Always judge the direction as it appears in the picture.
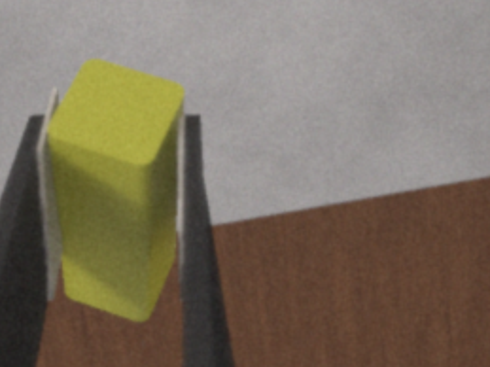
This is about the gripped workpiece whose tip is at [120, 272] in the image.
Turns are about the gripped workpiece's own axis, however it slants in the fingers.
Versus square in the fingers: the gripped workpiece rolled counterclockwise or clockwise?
Clockwise

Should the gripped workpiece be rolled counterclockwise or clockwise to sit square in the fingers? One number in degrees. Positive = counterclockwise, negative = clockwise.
20
